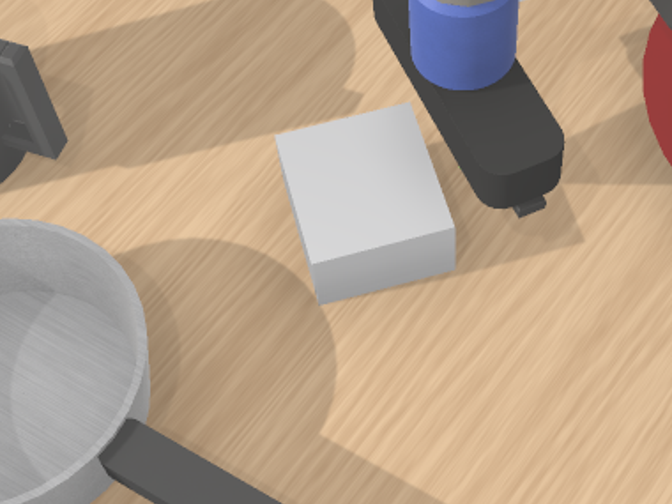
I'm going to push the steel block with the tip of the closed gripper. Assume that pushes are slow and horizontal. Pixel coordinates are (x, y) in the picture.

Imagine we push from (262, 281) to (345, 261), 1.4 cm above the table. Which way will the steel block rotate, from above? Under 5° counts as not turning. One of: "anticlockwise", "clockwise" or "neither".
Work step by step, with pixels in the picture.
In the picture, it goes mostly right.
The center of mass is at (365, 202). Projected to the push's height, it's at (365, 208).
The push's line passes below the center of mass.
Pushing right, below the center of mass, turns it counterclockwise.
Answer: anticlockwise
